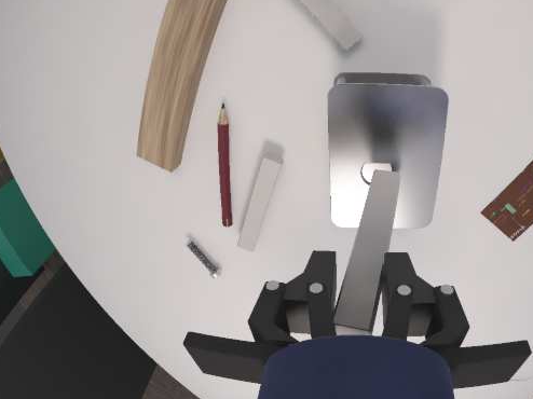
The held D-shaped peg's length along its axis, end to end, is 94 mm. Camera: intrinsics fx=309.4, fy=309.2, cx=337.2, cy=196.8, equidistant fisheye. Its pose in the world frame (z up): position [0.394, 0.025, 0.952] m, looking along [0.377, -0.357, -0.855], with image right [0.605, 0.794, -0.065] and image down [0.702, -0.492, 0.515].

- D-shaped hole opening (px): (377, 172)
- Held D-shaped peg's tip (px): (386, 176)
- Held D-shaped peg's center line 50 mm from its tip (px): (372, 244)
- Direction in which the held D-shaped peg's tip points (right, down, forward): [0.25, -0.66, 0.71]
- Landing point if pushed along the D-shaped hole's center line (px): (386, 172)

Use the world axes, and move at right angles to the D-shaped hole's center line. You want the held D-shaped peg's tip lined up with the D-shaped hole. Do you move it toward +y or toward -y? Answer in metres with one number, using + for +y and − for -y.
-0.0042

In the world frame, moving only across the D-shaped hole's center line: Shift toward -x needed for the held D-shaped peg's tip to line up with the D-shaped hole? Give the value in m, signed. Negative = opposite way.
0.0030

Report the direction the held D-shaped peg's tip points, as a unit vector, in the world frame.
[-0.04, 0.26, -0.96]

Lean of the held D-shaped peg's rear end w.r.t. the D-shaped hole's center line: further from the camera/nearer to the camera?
Further

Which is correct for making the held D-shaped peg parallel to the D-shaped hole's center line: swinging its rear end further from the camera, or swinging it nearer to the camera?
Nearer

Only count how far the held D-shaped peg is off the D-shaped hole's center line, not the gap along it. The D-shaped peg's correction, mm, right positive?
-5.1 mm

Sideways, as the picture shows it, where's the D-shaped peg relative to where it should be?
Too far right

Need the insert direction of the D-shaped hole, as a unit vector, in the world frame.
[0.00, 0.00, -1.00]
